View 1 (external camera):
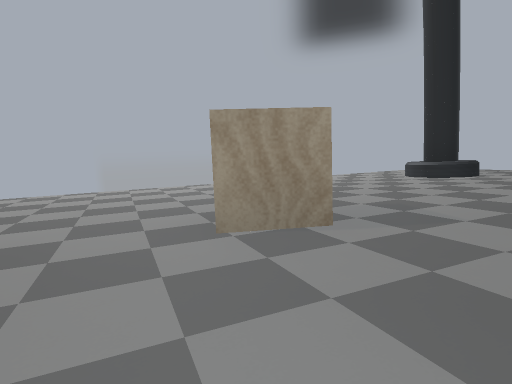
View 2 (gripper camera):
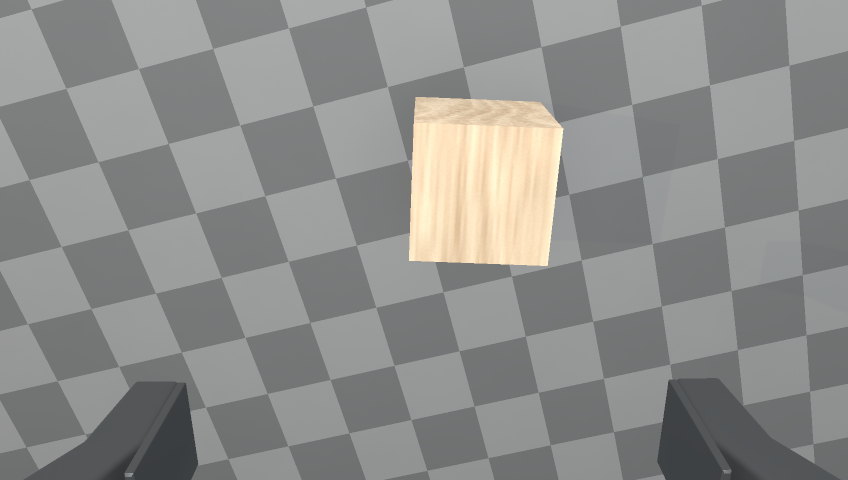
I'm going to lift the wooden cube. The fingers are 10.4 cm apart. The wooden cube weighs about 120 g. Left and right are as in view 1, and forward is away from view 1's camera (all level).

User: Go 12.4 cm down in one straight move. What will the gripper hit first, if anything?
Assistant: Nothing
